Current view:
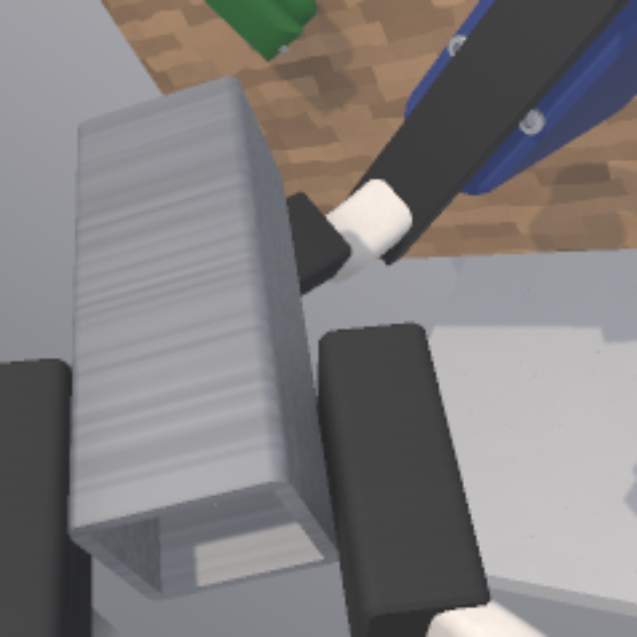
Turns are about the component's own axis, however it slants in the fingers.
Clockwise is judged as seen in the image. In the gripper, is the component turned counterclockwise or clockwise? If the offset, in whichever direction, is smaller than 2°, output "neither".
counterclockwise

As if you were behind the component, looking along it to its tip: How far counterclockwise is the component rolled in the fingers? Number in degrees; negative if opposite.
16

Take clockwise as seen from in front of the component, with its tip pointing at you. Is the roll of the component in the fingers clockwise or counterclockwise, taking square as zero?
clockwise
